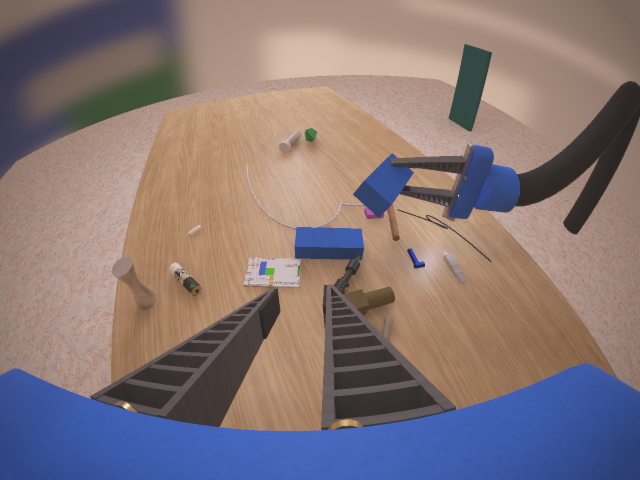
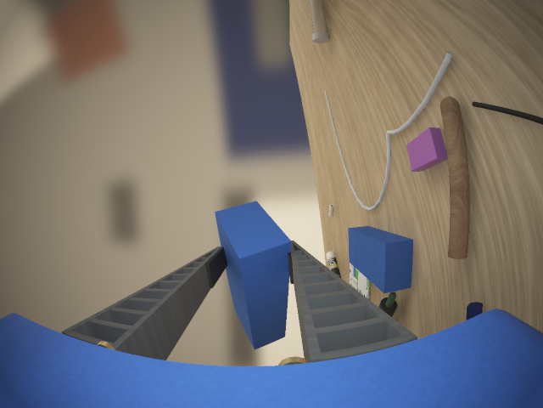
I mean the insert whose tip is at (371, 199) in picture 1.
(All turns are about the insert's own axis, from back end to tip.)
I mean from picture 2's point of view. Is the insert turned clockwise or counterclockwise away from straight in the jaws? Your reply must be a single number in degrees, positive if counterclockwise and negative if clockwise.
25
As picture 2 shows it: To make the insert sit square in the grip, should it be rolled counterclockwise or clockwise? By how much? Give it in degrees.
clockwise, 25 degrees
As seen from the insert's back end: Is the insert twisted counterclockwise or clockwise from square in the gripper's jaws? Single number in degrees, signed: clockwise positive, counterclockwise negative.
-25
